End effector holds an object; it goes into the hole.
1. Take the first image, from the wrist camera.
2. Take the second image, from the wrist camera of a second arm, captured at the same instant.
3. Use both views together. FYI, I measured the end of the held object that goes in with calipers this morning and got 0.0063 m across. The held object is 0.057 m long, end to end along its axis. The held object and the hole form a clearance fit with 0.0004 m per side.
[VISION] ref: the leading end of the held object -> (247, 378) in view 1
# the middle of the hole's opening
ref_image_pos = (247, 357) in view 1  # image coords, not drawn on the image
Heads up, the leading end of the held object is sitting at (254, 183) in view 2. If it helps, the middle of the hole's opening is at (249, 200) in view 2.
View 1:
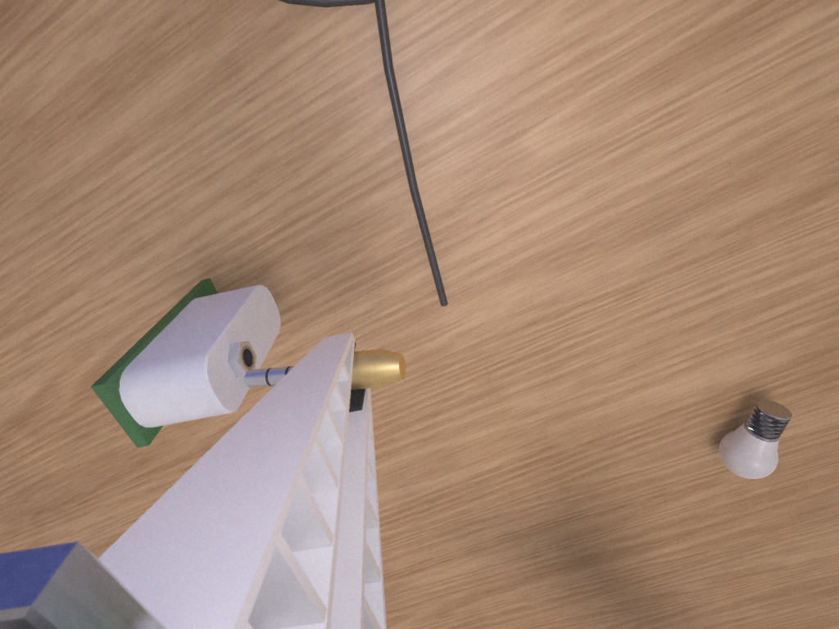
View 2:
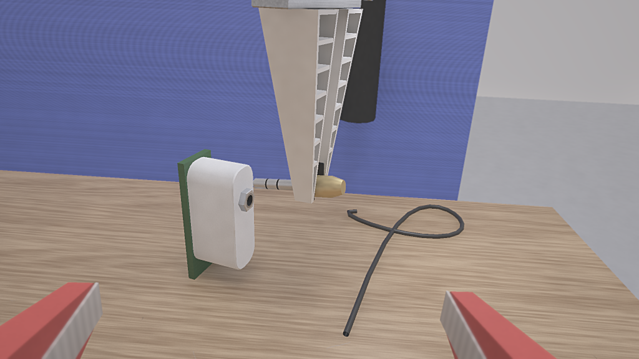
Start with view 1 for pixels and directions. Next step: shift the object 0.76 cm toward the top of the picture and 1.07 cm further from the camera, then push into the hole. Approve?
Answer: No. Swing the object's tail end 5.4 degrees toward the top of the picture and 6.8 degrees further from the camera, pivoting on its tip. Then make that move, and slide it straight in.
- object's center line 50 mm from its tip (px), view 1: (381, 368)
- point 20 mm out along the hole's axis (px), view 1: (297, 347)
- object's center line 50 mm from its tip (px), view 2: (331, 186)
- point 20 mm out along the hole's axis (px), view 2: (278, 206)
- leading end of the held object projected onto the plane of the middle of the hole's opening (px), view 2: (248, 182)
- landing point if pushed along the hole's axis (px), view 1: (236, 380)
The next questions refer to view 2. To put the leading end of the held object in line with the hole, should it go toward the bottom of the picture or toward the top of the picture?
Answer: down
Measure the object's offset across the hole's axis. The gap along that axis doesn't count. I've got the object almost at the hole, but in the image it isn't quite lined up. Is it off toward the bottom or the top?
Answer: top
